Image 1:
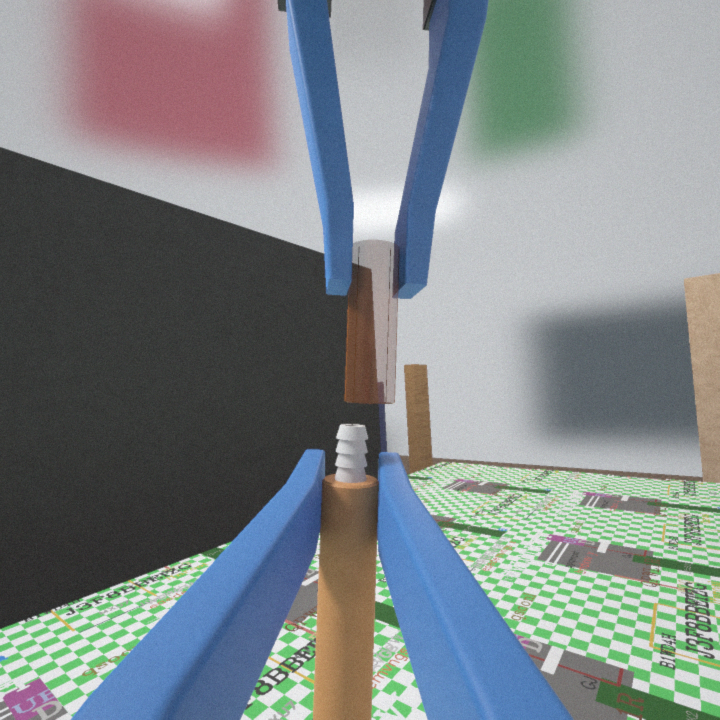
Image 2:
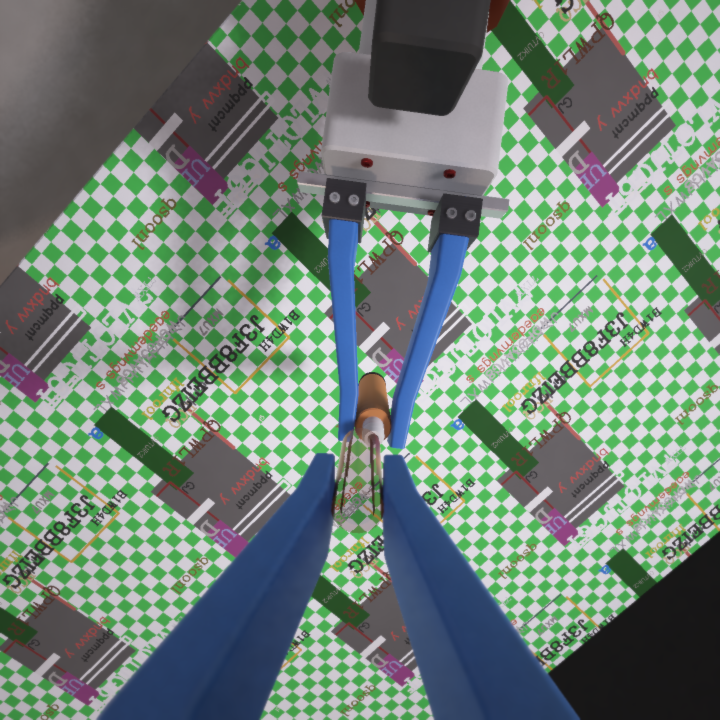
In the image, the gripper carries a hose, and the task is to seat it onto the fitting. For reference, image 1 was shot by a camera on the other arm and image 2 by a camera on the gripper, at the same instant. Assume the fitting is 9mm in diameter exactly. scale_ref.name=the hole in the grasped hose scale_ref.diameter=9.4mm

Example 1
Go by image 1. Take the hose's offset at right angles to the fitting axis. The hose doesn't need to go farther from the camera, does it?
No, it doesn't.
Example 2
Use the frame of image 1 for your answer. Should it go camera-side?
Yes.
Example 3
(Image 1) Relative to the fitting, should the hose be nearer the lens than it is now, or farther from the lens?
Nearer
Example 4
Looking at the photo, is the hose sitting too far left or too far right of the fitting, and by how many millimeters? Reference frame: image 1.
Too far right, 4.6 mm
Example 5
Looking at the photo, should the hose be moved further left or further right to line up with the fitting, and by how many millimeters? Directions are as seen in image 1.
Further left, 4.6 mm
